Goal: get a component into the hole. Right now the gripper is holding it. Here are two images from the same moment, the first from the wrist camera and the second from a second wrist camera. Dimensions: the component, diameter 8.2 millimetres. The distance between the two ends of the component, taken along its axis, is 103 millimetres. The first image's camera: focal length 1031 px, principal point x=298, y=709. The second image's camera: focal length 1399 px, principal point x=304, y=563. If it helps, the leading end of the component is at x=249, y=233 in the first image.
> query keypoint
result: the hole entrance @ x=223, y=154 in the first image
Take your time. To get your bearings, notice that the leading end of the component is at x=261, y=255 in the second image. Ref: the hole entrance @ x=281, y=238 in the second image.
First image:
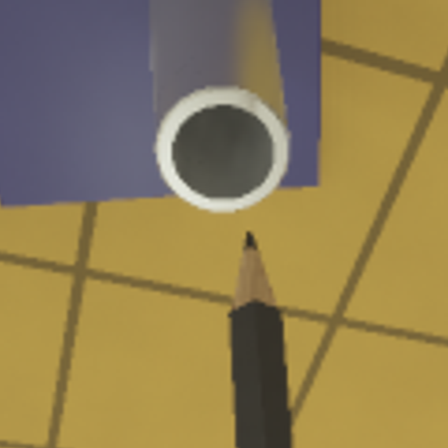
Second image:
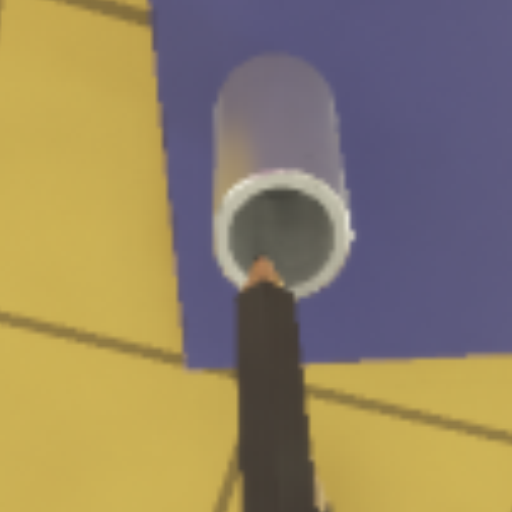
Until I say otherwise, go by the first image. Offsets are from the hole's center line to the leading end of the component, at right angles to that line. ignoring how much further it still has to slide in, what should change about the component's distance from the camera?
make it closer

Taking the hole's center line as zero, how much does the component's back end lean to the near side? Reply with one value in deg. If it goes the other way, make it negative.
-3

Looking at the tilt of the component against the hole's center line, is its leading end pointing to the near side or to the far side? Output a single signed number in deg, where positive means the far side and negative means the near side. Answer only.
-3

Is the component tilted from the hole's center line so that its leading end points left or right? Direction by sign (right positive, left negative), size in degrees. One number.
1

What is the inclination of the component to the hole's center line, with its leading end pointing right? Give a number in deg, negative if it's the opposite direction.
1

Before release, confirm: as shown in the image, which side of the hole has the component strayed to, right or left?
Right

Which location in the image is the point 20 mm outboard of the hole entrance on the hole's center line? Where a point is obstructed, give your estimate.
x=232, y=252

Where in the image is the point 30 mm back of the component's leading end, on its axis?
x=261, y=405

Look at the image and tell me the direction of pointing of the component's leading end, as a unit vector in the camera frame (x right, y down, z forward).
[-0.07, -0.92, 0.39]

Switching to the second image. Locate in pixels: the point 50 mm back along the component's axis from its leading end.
x=275, y=460

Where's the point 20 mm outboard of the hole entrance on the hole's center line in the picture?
x=285, y=310

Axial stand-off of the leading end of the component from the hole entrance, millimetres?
12 mm

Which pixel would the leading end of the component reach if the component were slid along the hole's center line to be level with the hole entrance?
x=260, y=213

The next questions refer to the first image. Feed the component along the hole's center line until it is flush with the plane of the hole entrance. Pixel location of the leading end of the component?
x=243, y=176
